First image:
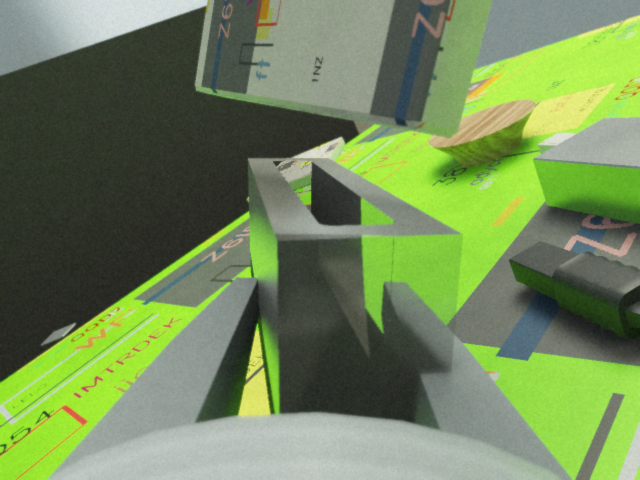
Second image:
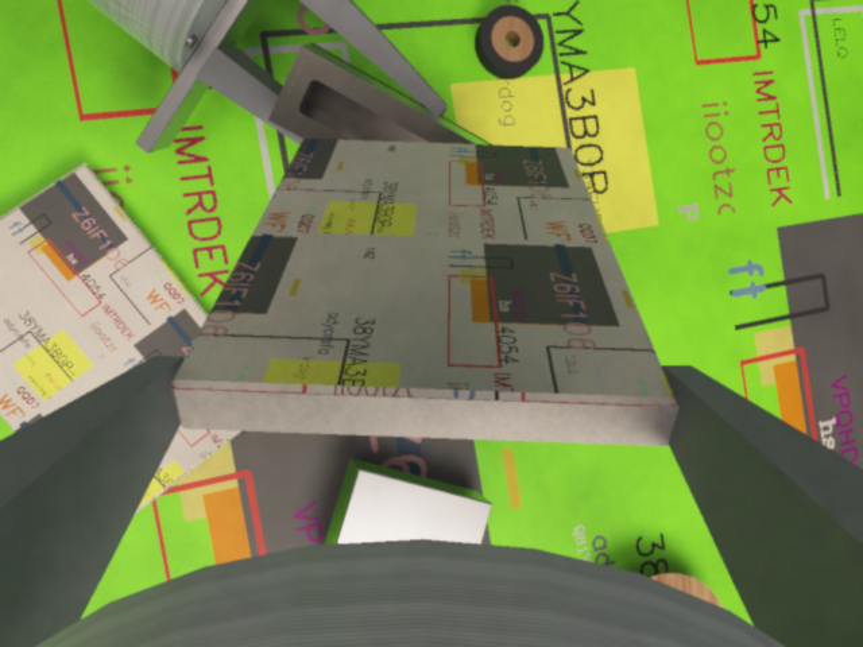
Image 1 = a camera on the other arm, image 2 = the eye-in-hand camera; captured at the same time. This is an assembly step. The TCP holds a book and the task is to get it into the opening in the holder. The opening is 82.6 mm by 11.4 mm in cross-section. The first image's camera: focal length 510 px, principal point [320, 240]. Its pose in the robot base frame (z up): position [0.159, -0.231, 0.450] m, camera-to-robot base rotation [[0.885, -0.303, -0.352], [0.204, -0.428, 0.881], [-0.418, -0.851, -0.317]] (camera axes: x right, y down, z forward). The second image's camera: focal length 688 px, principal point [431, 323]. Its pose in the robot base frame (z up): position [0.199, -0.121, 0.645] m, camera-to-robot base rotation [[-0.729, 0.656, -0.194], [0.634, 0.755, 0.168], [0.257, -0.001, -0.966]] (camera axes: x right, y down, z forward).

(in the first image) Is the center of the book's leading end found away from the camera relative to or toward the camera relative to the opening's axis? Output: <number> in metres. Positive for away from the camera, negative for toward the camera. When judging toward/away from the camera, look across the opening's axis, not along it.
0.002
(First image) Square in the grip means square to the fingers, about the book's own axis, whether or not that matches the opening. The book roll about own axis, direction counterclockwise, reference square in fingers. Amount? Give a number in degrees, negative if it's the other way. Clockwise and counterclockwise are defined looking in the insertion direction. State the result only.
-0.2
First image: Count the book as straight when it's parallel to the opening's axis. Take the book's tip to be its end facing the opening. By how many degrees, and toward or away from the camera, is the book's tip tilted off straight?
2.3 degrees, toward the camera.
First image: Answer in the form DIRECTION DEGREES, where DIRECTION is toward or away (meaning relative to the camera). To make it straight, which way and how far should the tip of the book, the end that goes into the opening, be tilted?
away 2.3
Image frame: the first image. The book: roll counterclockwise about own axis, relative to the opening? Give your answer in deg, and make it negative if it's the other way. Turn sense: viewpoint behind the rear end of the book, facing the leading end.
27.5
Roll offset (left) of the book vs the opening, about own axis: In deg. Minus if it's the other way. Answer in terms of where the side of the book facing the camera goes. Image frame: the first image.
-27.5
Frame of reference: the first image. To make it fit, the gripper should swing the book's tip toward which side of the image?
Right
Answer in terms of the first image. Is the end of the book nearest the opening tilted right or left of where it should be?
left
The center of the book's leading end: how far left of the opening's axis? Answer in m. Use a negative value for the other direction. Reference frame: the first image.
0.004
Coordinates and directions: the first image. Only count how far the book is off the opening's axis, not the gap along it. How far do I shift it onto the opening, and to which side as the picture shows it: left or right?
4 mm to the right
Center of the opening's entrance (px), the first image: [313, 181]
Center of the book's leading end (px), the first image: [293, 108]
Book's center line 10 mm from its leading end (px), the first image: [302, 60]
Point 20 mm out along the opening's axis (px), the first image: [314, 86]
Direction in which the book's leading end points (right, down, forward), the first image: [-0.20, 0.96, 0.21]
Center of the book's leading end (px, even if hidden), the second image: [436, 158]
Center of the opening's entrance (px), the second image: [420, 157]
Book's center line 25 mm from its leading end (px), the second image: [434, 190]
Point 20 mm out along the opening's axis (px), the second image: [423, 169]
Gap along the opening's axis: 0.015 m
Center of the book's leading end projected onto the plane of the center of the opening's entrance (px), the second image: [432, 149]
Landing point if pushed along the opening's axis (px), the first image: [293, 180]
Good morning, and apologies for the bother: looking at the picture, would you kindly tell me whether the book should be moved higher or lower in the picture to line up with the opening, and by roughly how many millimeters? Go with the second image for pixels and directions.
Lower, by 2 mm
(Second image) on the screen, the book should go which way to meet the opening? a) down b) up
a
